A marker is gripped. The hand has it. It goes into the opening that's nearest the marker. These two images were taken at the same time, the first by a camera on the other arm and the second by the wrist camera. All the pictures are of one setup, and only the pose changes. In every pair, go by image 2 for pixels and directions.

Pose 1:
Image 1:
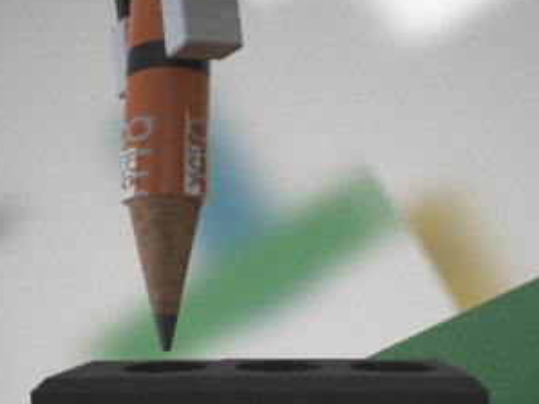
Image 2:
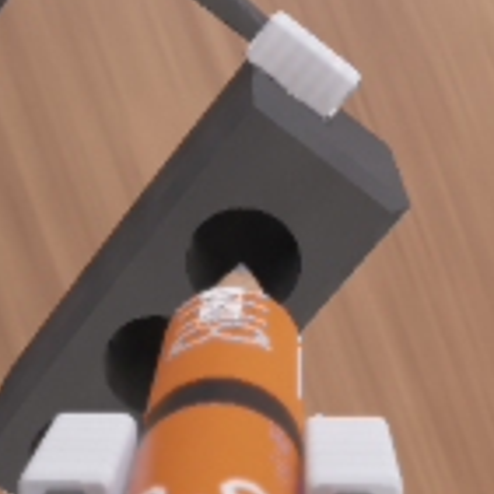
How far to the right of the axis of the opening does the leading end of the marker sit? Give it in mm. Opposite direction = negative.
0
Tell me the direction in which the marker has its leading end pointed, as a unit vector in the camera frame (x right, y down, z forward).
[0.00, -0.43, 0.90]

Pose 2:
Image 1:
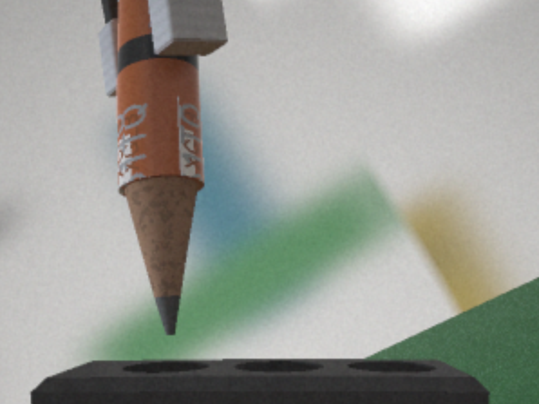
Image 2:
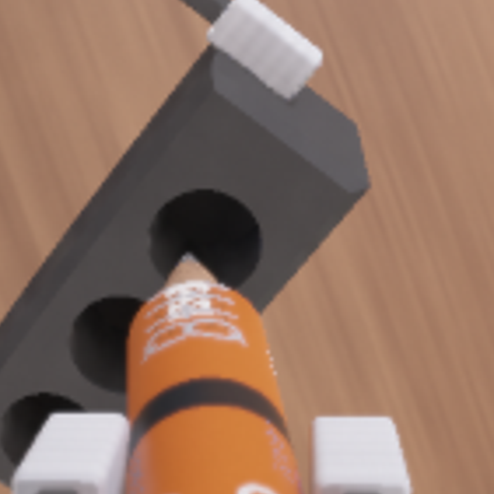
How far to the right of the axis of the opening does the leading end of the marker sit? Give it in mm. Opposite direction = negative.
-2
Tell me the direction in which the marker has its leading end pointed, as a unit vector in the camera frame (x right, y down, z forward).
[-0.12, -0.45, 0.88]
